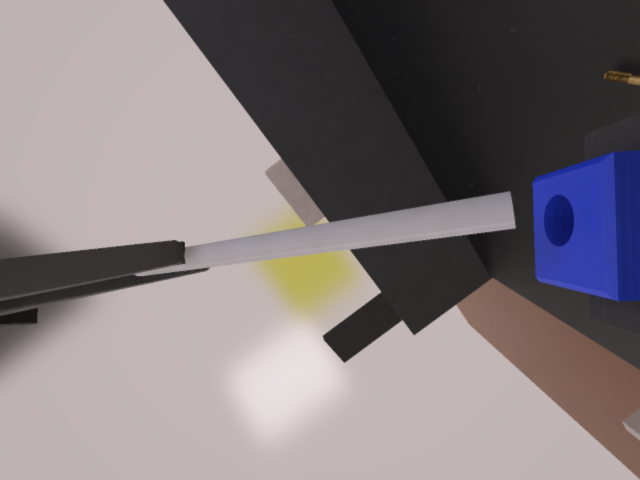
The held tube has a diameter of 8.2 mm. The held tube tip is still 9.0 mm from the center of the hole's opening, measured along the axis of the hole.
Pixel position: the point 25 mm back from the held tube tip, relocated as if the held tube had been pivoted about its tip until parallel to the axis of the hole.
(397, 214)

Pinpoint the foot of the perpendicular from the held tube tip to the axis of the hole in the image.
(514, 222)

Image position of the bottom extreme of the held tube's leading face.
(515, 228)

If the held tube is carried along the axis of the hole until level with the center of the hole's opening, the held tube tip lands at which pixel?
(555, 208)

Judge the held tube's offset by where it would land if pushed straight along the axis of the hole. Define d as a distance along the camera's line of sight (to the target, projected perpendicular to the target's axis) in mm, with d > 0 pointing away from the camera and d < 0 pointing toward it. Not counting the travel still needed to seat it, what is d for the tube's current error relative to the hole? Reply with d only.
1

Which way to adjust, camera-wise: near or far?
Near.

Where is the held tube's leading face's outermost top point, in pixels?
(509, 191)

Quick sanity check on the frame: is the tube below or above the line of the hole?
Above

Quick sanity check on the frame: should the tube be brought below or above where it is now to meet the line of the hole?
Below

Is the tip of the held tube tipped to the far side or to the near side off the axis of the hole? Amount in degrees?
22 degrees to the near side

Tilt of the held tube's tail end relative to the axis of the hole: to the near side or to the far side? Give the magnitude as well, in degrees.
22 degrees to the far side

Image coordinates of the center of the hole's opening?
(557, 220)

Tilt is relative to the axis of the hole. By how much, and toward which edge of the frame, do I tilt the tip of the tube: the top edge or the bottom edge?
7° toward the bottom edge

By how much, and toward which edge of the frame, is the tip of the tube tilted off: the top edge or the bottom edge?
7° toward the top edge

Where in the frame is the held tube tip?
(512, 209)

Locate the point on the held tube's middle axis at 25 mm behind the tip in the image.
(400, 226)
